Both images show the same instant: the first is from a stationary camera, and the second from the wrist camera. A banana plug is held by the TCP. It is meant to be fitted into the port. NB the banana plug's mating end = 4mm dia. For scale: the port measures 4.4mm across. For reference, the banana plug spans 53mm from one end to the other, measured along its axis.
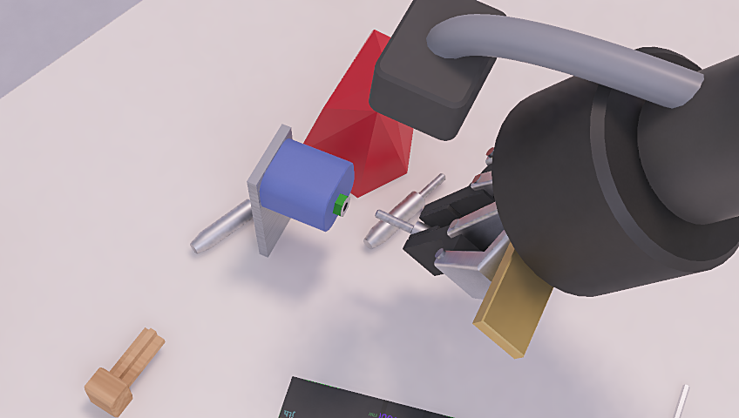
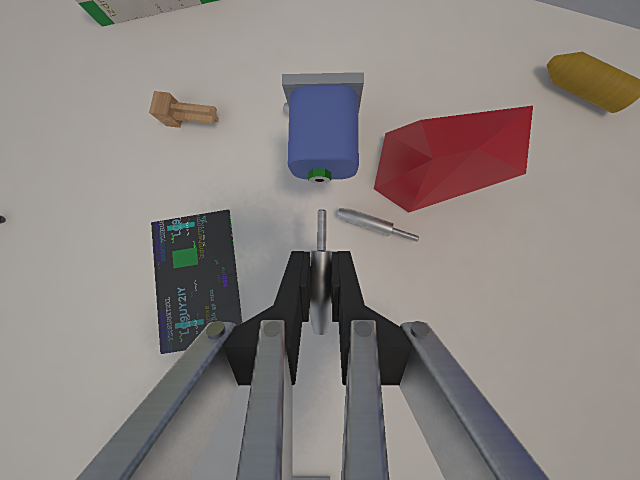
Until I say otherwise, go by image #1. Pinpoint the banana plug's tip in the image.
(376, 212)
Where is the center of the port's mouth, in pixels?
(345, 206)
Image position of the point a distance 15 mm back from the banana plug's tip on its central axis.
(407, 227)
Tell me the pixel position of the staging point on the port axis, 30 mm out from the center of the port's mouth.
(407, 231)
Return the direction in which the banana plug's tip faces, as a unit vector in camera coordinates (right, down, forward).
[-0.90, -0.42, 0.15]
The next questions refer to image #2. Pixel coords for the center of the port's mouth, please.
(319, 180)
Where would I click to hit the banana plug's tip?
(322, 209)
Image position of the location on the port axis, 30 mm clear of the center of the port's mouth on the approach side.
(319, 246)
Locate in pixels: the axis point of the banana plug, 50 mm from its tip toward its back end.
(320, 324)
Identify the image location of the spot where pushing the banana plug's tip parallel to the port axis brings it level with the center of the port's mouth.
(322, 178)
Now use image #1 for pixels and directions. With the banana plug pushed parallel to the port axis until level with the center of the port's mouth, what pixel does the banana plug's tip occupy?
(346, 201)
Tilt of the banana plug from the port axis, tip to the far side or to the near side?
Near side
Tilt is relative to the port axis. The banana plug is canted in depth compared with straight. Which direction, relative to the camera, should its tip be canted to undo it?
Away from the camera
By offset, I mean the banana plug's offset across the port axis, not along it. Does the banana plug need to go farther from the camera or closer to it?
Farther from the camera, by 1.6 mm.
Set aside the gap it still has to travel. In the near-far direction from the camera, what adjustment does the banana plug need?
Move it farther from the camera.
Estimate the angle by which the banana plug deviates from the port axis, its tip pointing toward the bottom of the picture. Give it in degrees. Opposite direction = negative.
-3
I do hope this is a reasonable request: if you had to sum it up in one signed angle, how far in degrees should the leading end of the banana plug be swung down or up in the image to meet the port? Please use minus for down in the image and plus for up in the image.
-3°
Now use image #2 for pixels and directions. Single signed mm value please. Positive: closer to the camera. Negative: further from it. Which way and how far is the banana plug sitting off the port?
2.7
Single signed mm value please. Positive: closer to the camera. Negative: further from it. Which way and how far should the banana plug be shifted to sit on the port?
-2.7
